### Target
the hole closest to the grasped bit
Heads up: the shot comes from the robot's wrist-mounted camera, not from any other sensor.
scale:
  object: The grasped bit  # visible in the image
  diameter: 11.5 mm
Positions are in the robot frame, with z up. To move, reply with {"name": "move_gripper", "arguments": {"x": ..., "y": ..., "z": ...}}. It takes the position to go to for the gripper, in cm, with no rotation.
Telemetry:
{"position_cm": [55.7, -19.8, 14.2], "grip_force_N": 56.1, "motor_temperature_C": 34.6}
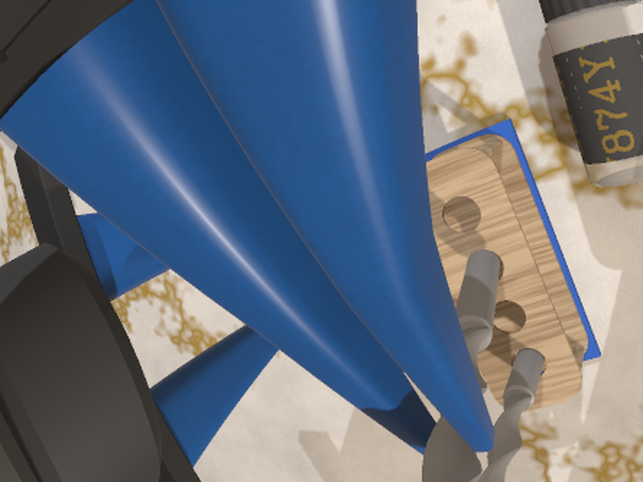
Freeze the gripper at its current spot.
{"name": "move_gripper", "arguments": {"x": 55.7, "y": -19.8, "z": 14.2}}
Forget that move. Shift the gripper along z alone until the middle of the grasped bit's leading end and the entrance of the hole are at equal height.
{"name": "move_gripper", "arguments": {"x": 55.7, "y": -19.8, "z": 13.6}}
